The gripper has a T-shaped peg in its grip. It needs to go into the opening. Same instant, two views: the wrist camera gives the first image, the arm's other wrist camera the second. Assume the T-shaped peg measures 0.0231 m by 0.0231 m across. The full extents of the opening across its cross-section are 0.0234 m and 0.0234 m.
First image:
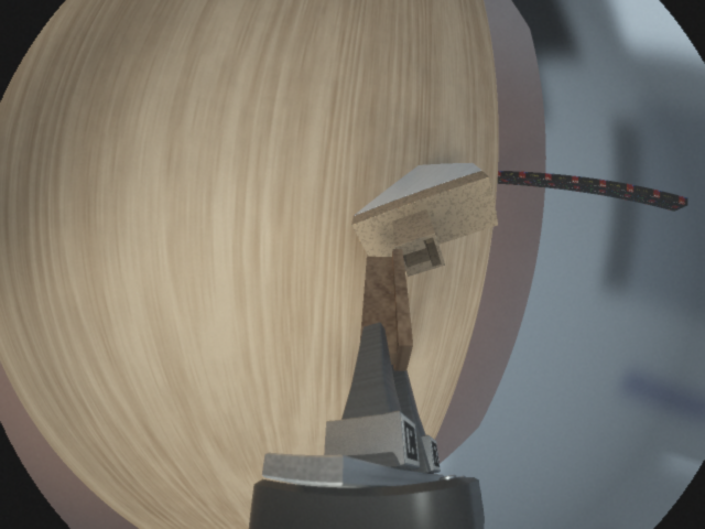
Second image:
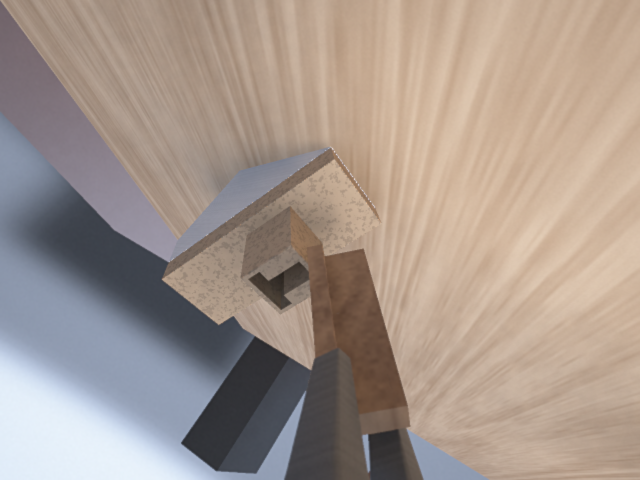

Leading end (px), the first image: (383, 263)
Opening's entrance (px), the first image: (421, 256)
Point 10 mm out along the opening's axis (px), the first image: (422, 265)
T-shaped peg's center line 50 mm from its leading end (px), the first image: (384, 320)
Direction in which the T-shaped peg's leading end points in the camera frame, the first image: [0.06, -0.59, 0.81]
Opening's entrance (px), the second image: (285, 282)
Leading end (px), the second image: (338, 263)
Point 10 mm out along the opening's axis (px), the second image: (285, 297)
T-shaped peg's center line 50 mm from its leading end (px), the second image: (355, 355)
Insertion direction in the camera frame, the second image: [-0.08, -0.55, 0.83]
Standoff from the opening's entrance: 1.4 mm
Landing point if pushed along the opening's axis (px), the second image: (338, 261)
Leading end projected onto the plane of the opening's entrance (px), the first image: (383, 261)
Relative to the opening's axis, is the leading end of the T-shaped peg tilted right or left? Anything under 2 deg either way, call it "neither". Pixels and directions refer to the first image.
neither
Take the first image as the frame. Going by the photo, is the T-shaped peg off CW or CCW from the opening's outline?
It's off 24° CW.
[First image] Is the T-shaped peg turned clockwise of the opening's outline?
Yes.
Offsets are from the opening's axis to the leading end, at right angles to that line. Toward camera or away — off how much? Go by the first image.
1.2 mm away from the camera.
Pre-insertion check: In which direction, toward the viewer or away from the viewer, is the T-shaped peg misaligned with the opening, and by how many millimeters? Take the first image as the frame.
Away from the viewer, 1.2 mm
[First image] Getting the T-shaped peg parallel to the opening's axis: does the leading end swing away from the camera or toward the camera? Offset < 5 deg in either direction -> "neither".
neither
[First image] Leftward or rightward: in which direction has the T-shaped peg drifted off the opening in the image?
Leftward
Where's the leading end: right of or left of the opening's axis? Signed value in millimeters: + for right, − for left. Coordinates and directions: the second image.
24.0
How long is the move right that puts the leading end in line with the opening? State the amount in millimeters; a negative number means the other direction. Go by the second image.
-24.0
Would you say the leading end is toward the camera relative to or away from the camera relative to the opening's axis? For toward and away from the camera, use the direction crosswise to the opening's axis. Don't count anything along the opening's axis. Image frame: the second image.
Toward
